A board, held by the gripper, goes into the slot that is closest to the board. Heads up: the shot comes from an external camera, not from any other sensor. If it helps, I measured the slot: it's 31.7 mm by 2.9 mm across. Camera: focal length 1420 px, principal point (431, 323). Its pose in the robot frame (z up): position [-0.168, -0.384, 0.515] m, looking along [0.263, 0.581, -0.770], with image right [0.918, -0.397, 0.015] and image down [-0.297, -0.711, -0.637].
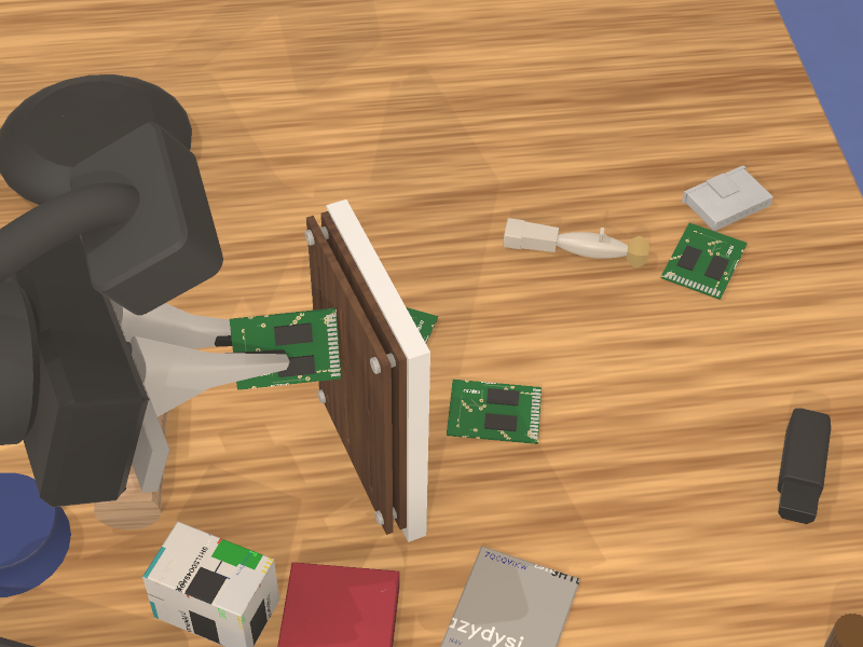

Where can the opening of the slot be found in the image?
(342, 337)
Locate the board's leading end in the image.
(338, 343)
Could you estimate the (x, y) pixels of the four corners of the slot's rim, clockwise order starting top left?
(340, 308), (342, 314), (345, 365), (342, 360)
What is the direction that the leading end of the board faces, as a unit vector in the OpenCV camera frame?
[0.99, -0.10, 0.13]
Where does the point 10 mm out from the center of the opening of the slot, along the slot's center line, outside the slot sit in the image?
(318, 345)
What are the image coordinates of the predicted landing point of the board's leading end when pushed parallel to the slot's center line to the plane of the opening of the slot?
(343, 342)
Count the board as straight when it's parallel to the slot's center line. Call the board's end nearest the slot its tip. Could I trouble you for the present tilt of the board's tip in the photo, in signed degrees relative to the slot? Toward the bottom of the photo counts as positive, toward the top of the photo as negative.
+12°
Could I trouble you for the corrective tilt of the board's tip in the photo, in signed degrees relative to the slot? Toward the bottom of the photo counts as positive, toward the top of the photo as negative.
-12°
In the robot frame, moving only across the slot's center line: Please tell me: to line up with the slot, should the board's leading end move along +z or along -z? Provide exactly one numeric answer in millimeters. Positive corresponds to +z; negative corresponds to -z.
2.4
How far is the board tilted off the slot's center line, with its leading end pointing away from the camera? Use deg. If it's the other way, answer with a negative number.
-8
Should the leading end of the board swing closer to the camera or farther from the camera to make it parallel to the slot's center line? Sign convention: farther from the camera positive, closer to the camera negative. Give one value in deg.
8
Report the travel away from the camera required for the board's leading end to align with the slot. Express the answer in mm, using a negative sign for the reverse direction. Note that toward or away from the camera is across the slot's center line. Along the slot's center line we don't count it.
-1.8
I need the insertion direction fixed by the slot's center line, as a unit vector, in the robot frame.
[1.00, 0.00, 0.00]
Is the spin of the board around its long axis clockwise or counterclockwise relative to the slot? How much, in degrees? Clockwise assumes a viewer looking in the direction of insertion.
22° counterclockwise
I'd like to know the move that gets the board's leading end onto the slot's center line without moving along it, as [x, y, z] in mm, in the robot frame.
[0.0, 0.2, 2.4]
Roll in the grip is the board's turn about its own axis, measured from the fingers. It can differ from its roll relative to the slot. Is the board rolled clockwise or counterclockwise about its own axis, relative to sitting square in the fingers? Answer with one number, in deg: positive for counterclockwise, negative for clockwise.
18
